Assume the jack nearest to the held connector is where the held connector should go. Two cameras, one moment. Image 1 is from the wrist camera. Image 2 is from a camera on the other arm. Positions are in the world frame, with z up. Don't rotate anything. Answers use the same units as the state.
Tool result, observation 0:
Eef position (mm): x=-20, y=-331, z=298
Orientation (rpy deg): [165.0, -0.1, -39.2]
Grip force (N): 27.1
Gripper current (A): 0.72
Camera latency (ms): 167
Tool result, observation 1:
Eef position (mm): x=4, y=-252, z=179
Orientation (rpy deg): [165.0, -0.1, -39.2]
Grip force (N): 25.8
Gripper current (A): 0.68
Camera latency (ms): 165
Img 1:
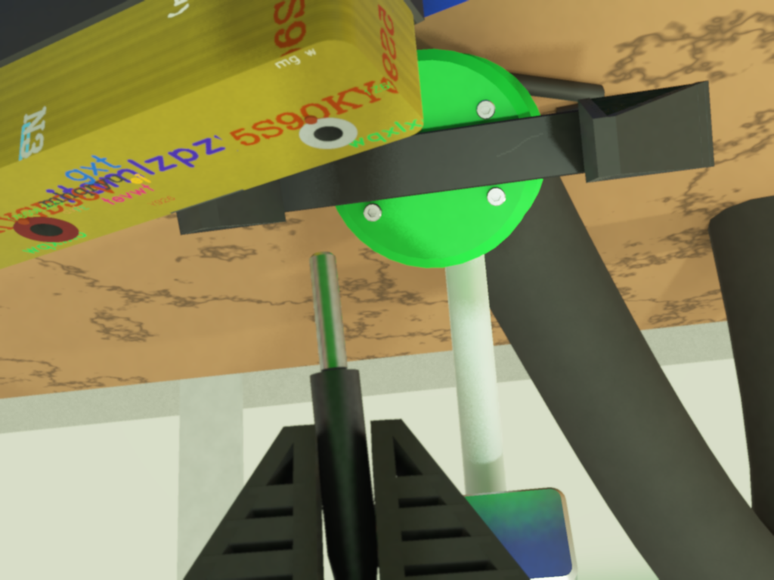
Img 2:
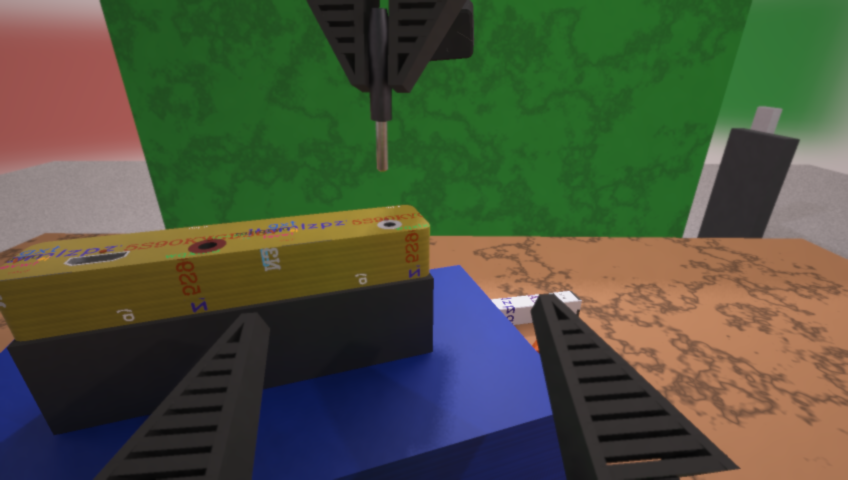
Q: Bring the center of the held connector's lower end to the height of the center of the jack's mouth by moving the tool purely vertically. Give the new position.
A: x=4, y=-252, z=158
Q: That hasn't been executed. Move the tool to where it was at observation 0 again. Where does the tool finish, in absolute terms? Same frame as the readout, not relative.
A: x=-20, y=-331, z=298
